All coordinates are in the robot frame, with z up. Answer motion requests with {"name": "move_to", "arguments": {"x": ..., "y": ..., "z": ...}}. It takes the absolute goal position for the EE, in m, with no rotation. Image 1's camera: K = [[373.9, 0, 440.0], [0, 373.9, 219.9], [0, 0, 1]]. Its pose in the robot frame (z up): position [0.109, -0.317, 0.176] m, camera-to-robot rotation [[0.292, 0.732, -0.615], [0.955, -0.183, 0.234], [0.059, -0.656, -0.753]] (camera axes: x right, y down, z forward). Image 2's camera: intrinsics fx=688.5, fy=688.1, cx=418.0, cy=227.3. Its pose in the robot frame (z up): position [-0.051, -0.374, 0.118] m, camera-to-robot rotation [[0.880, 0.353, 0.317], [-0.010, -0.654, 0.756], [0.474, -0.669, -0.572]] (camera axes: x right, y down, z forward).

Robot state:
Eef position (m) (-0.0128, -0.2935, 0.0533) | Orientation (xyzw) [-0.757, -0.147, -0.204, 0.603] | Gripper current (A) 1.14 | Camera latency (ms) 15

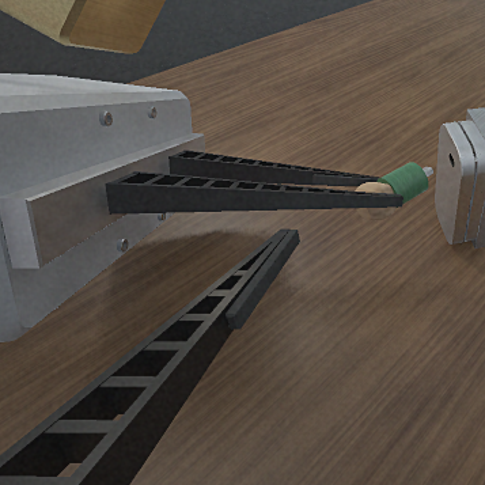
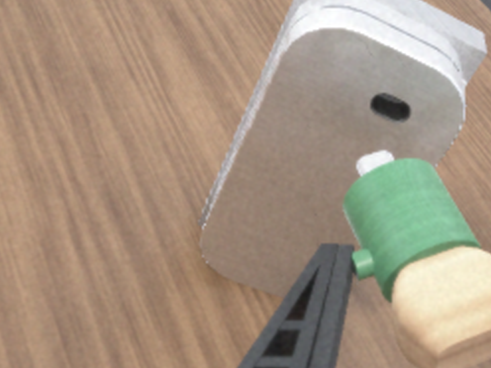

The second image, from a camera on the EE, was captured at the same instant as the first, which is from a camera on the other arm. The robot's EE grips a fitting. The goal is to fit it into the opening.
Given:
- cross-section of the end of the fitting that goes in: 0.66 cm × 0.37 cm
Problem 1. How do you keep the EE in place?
{"name": "move_to", "arguments": {"x": -0.0128, "y": -0.2935, "z": 0.0533}}
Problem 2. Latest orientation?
[-0.757, -0.147, -0.204, 0.603]
